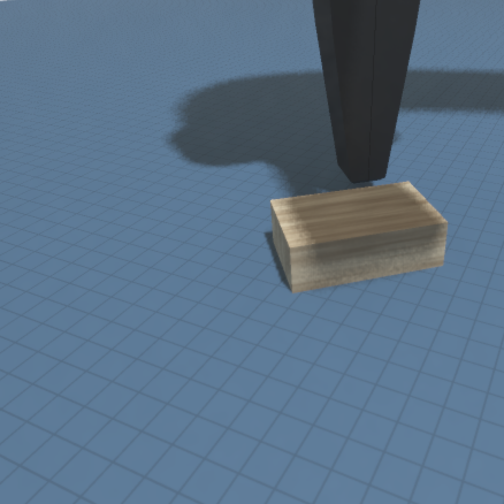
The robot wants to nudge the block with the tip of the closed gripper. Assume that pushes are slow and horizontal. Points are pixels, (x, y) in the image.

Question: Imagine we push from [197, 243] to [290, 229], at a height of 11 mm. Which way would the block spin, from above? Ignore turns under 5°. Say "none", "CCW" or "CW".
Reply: none
